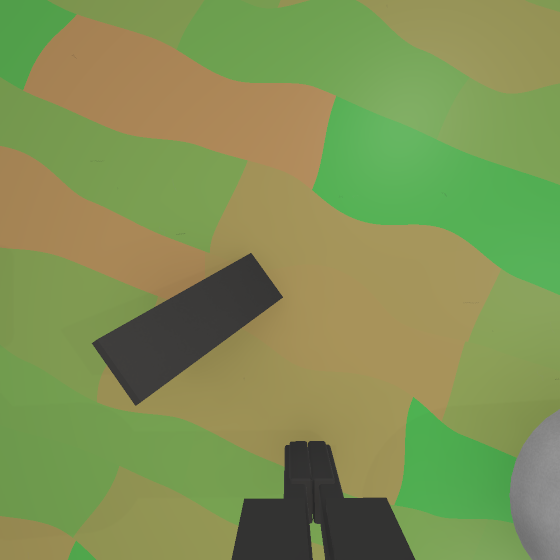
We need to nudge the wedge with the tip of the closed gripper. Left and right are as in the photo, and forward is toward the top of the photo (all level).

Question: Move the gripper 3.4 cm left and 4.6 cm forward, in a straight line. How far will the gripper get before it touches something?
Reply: About 4.8 cm
